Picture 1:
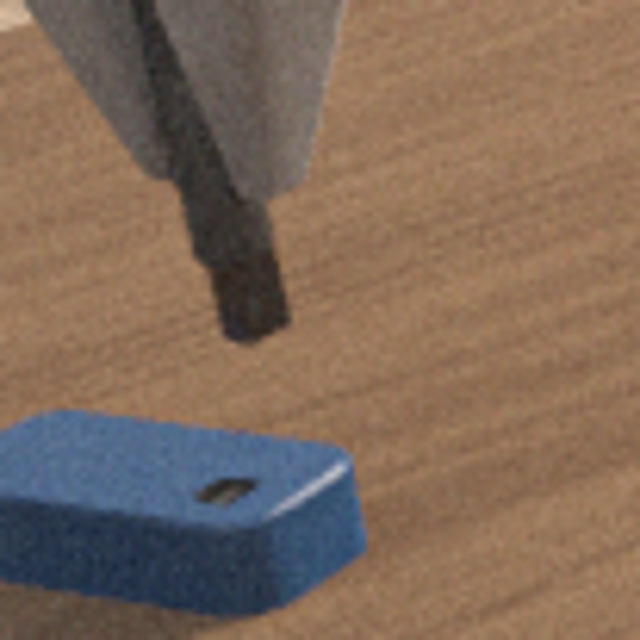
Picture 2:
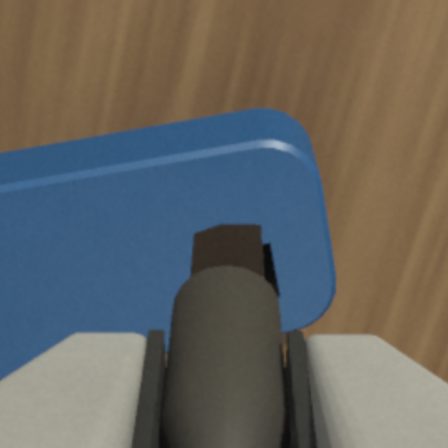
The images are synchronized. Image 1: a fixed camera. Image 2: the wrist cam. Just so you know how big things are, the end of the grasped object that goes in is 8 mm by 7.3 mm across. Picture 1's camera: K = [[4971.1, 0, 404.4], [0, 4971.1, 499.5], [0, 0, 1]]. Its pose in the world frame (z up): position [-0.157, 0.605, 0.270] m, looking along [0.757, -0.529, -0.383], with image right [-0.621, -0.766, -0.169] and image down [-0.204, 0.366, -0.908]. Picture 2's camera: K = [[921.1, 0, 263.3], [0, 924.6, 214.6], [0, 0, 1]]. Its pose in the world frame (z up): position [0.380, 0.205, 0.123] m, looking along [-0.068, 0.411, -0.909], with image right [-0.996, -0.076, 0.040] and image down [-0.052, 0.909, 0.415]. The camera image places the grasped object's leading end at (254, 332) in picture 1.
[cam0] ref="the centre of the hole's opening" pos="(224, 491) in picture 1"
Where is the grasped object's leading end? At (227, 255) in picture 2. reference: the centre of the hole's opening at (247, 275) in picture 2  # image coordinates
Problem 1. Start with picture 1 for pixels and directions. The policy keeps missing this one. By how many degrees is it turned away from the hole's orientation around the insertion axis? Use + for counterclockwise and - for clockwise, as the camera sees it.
-11°

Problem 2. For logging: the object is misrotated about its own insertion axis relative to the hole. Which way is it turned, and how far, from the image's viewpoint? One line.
clockwise 11 degrees

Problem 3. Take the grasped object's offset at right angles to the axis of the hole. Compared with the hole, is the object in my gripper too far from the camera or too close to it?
It's too far from the camera.

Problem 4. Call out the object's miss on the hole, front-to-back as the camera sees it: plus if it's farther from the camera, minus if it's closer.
+9.6 mm

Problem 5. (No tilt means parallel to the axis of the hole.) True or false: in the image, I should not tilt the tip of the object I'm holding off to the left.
False

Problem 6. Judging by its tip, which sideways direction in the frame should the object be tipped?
Left
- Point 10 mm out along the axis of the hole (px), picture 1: (211, 424)
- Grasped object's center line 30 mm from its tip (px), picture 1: (207, 129)
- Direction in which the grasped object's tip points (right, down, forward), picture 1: [0.20, 0.90, 0.39]
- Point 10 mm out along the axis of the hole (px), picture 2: (249, 313)
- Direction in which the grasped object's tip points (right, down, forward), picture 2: [-0.03, -0.44, 0.90]
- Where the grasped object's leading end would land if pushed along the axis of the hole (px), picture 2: (226, 190)
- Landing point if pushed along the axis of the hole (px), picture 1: (278, 454)
